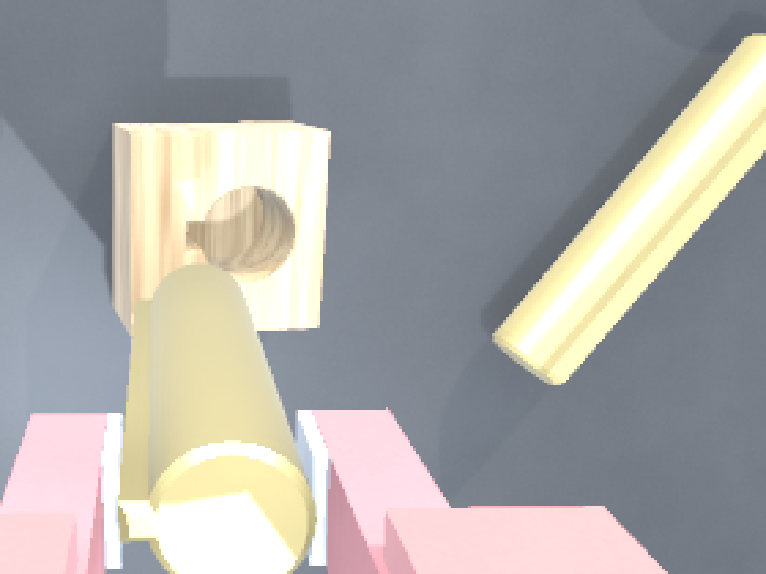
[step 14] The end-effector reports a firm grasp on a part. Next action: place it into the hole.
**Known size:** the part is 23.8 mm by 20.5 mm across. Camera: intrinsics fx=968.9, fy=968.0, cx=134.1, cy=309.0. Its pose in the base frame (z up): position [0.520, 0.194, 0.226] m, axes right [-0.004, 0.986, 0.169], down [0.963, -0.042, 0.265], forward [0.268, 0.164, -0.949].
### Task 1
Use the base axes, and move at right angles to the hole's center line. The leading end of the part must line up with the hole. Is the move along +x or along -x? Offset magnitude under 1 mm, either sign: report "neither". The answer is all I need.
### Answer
-x

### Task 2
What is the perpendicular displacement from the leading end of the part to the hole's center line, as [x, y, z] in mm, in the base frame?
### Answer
[-14.8, 12.0, 0.0]

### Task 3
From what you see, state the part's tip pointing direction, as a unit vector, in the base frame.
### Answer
[0.00, 0.19, -0.98]

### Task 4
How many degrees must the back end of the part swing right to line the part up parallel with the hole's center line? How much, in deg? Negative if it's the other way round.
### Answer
11

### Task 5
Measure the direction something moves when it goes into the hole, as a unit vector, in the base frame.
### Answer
[0.00, 0.00, -1.00]

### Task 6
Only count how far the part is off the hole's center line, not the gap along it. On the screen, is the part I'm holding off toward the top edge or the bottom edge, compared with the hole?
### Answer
bottom

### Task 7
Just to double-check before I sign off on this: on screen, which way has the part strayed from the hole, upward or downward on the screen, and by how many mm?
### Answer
Downward, 14.8 mm

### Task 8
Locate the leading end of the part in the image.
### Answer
(198,308)

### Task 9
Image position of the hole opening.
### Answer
(249,235)

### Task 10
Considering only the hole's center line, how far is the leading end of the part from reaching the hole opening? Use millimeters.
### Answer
4.2 mm

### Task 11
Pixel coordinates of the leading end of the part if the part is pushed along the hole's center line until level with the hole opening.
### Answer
(194,303)

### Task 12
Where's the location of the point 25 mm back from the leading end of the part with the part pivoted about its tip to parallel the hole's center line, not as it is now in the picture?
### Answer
(228,343)

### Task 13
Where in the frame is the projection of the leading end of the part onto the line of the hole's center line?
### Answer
(254,239)
